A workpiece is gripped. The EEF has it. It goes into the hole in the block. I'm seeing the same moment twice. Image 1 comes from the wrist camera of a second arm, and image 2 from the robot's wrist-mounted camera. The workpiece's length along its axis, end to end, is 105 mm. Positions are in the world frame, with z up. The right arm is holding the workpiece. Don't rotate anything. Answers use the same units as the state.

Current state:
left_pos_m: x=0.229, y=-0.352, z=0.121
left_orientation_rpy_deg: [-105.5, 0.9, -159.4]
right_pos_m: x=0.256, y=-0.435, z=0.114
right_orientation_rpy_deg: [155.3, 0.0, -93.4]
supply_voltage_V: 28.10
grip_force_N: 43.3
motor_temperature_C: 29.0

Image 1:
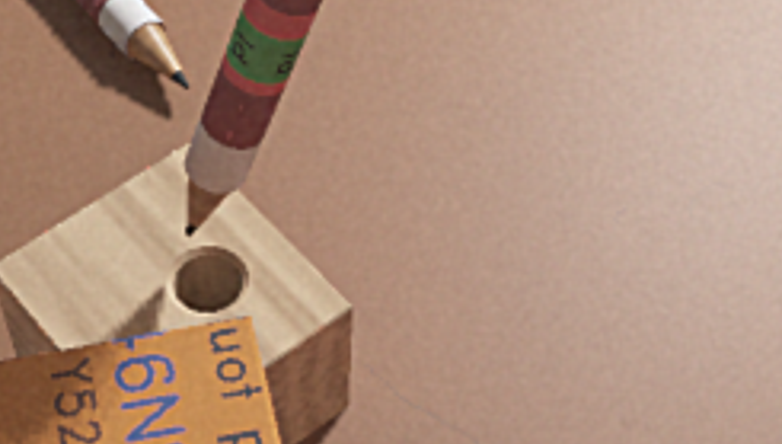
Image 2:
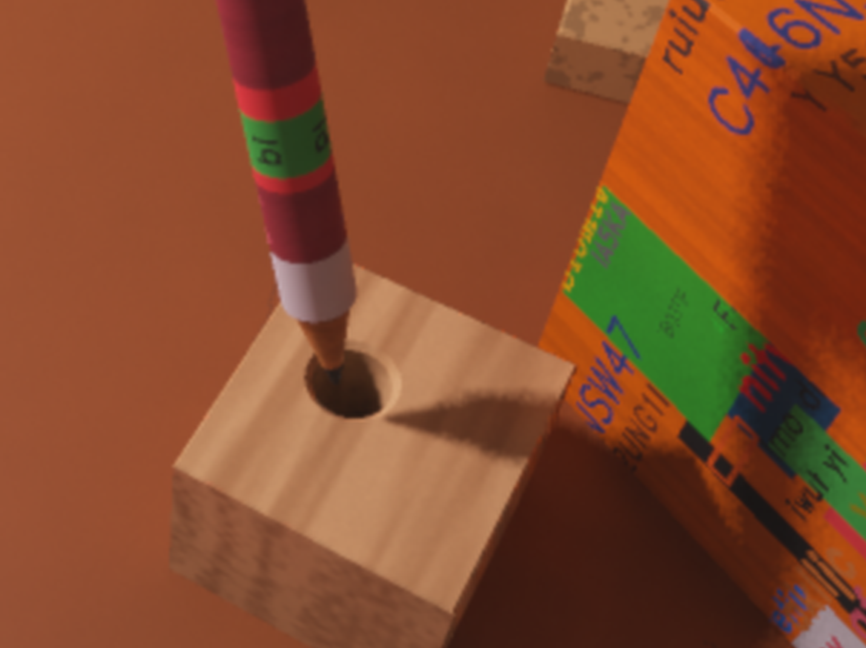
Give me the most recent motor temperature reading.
29.0 C
